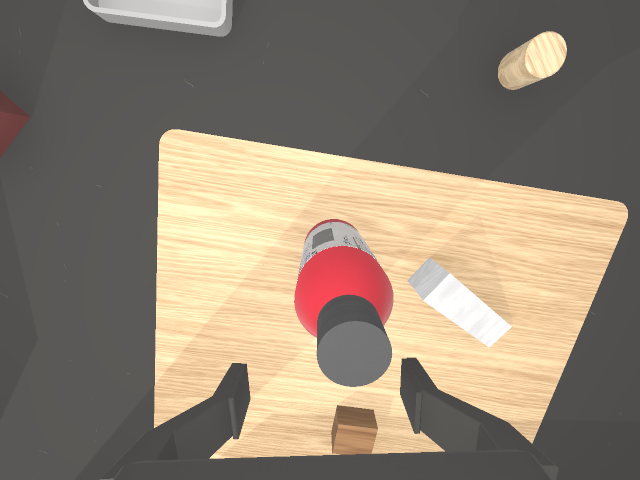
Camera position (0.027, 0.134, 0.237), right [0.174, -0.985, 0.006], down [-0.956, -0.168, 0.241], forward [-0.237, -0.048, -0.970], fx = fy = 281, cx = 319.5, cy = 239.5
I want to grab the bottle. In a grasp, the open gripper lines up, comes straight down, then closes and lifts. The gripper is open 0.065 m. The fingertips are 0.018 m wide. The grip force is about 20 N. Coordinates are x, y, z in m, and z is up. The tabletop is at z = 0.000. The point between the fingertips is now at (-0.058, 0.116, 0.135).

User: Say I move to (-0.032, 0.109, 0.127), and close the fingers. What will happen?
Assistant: It's held firmly, and lifts cleanly.
